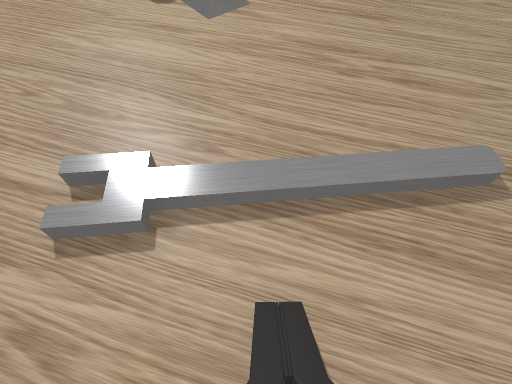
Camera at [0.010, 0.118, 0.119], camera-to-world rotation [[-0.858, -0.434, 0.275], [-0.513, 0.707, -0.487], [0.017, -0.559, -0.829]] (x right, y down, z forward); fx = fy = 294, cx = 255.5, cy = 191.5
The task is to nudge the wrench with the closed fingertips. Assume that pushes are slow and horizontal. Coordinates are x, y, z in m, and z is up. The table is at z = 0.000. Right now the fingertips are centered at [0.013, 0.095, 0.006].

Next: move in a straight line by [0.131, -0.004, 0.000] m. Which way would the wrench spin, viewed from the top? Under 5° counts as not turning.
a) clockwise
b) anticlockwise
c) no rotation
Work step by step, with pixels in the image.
The push goes from [278, 319] to [44, 163].
In the image, it goes mostly left.
The center of mass is at [266, 180].
The push's line passes below the center of mass.
Pushing left, below the center of mass, turns it clockwise.
Answer: a

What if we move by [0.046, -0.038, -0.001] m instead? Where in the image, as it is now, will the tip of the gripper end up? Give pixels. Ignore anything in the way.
[229, 190]

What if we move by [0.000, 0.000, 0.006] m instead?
[279, 315]

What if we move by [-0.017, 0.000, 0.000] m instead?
[321, 346]

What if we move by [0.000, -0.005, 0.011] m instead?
[287, 299]

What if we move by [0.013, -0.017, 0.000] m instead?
[269, 262]

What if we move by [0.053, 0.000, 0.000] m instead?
[164, 247]
